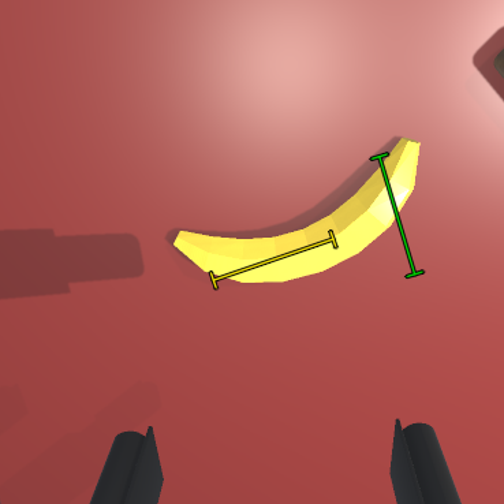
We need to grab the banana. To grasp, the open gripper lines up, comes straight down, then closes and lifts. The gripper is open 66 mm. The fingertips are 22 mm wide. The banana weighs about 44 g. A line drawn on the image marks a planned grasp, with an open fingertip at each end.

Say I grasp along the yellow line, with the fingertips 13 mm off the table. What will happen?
A finger hits the banana on the way in.
